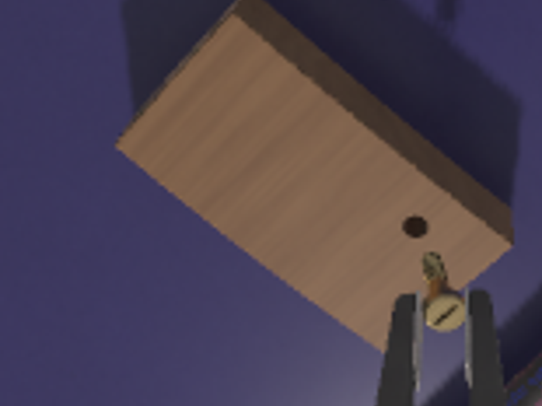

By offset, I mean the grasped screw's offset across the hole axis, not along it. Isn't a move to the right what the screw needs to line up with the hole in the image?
No
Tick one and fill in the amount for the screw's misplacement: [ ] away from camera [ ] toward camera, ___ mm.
Away from camera, 2.1 mm
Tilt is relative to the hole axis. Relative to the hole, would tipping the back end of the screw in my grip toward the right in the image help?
No
